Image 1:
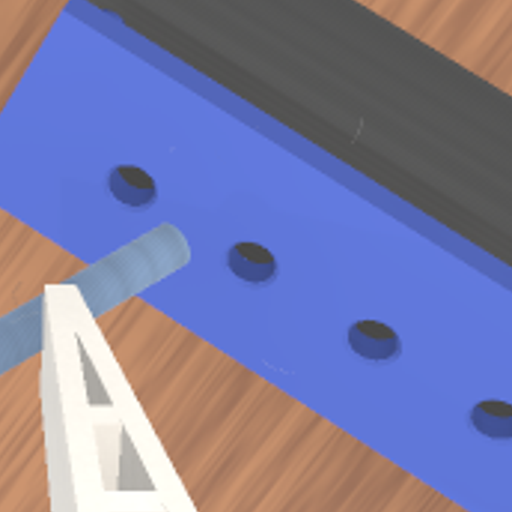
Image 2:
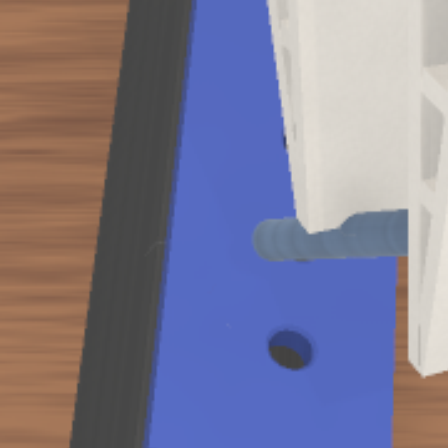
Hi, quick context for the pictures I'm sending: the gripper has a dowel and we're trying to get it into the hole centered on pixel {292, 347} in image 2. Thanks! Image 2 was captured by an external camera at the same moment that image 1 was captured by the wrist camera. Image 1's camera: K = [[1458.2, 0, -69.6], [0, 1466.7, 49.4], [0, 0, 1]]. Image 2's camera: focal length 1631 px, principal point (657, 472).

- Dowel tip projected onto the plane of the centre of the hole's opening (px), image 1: (202, 181)

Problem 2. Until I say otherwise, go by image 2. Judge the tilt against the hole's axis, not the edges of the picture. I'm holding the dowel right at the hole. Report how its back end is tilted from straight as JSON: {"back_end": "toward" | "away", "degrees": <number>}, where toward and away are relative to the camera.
{"back_end": "toward", "degrees": 21}

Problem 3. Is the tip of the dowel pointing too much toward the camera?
No
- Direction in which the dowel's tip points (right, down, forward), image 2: [-0.68, -0.07, 0.73]

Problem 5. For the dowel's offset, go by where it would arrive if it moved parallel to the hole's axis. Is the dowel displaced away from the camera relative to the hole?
Yes

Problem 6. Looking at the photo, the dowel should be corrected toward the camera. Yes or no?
Yes
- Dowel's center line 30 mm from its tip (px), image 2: (404, 232)

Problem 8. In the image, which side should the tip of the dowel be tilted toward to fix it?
Right
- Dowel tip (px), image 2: (271, 240)
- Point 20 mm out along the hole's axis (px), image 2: (335, 267)
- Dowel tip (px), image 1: (174, 243)
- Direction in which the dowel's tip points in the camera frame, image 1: [0.82, -0.38, 0.44]
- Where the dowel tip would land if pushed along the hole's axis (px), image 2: (245, 295)
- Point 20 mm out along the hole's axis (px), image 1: (81, 282)
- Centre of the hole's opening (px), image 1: (130, 188)
